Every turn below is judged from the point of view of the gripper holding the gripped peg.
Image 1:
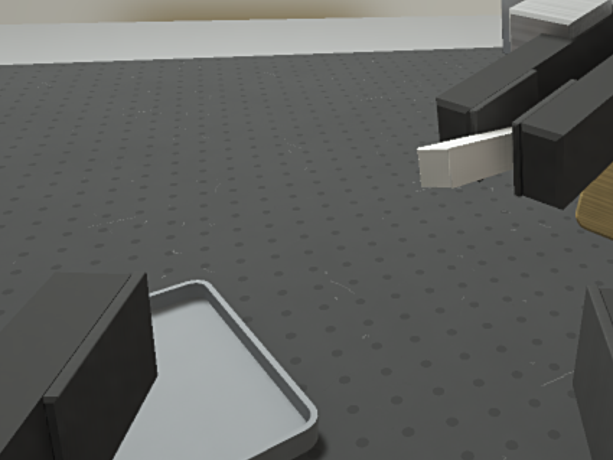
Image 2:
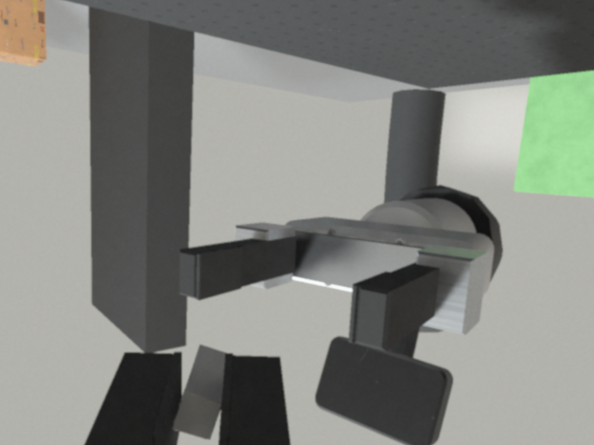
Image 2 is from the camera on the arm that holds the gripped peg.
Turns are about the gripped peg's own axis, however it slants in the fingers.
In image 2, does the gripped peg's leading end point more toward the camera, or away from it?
Away

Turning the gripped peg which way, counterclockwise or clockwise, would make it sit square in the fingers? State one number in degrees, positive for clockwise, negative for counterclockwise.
-16
